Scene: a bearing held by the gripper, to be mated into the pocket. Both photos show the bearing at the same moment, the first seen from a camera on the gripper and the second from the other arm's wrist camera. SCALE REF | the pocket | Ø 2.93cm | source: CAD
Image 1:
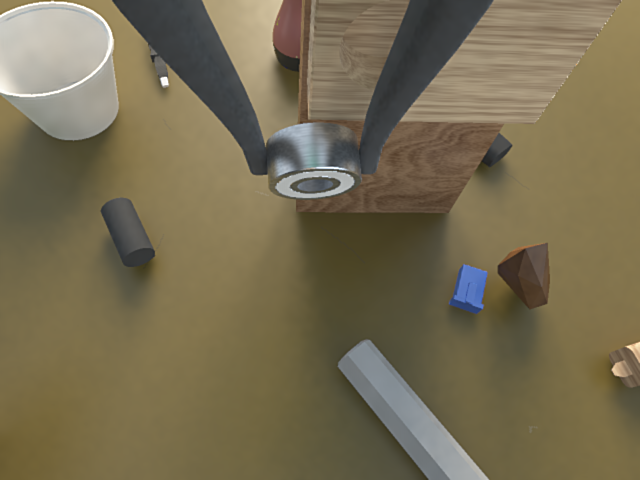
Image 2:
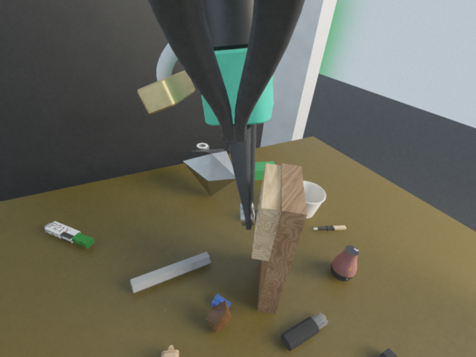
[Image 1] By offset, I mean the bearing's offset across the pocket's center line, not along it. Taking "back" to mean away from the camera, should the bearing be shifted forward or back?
forward

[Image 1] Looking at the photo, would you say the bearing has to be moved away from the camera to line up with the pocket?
No

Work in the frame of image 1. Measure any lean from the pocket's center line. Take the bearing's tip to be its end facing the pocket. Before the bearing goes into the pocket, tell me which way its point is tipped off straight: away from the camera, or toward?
Toward

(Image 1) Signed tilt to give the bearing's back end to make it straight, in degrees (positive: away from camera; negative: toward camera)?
-14°

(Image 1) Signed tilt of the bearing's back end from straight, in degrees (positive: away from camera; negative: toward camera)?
+14°

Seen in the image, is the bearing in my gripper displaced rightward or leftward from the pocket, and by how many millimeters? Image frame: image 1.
Leftward, 26 mm

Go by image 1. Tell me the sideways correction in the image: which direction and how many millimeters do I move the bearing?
Right, 26 mm

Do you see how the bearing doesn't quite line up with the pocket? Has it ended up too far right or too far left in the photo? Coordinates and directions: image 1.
It's ended up too far left.
